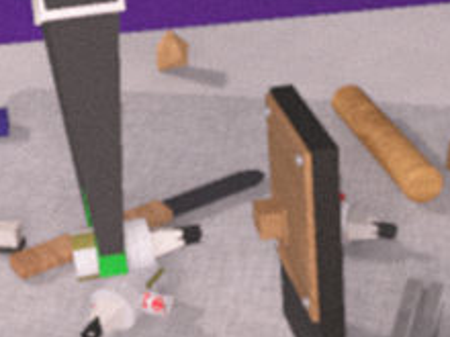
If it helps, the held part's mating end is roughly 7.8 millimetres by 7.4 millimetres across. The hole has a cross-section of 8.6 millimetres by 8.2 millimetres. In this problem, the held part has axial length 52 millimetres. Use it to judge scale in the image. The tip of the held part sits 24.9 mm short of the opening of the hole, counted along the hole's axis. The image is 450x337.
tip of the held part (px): x=201, y=232
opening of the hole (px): x=256, y=220
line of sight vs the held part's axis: 83°
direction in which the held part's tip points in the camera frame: [0.98, -0.18, 0.02]
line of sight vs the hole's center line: 79°
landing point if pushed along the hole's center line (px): x=261, y=223
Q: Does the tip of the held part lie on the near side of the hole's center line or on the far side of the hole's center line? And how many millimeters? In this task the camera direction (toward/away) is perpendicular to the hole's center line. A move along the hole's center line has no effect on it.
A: Can't tell exactly from this view: probably between 24.0 mm to the near side and 6.0 mm to the near side. I'd look again from closer, or from another side.
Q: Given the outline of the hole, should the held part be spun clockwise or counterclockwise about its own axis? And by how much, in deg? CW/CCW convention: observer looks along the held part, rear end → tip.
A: Can't tell exactly from this view: somewhere between 51° clockwise and 3° clockwise. A closer look or another angle would help.
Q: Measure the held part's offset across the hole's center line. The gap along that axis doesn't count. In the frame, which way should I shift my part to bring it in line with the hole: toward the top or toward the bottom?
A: top
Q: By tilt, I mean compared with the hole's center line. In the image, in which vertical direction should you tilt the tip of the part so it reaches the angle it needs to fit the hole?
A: Down
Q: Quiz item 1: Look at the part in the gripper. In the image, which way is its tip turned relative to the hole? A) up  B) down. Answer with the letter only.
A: A
